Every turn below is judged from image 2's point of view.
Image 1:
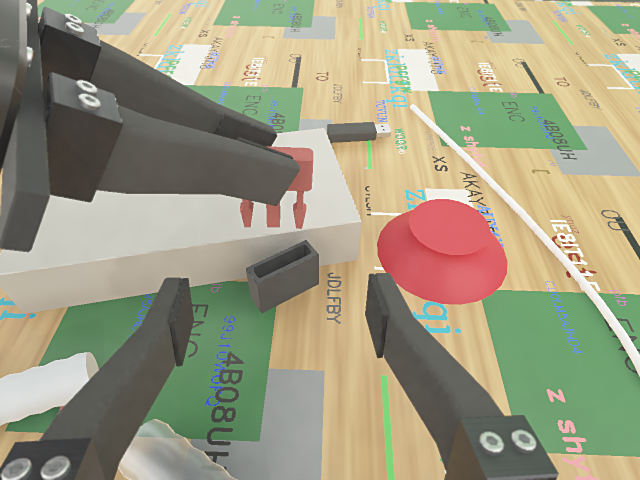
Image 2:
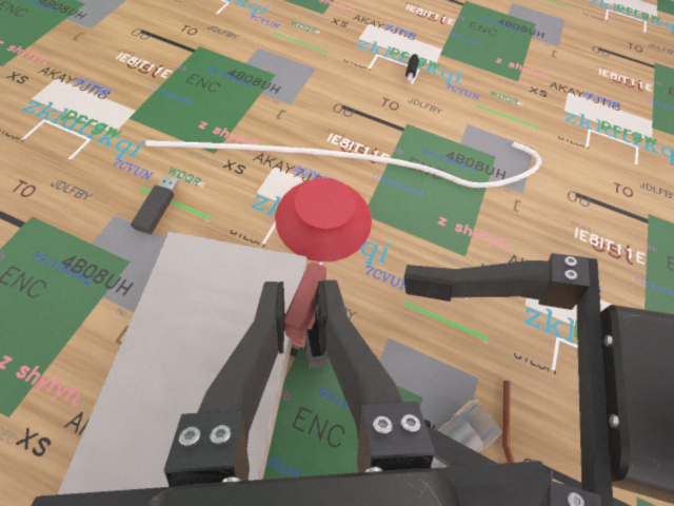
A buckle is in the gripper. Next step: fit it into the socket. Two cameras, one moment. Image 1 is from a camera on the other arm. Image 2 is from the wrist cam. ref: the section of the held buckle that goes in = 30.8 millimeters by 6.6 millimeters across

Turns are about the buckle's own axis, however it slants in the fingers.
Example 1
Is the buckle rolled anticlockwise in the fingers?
No
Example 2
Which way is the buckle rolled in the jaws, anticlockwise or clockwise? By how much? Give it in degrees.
23° clockwise
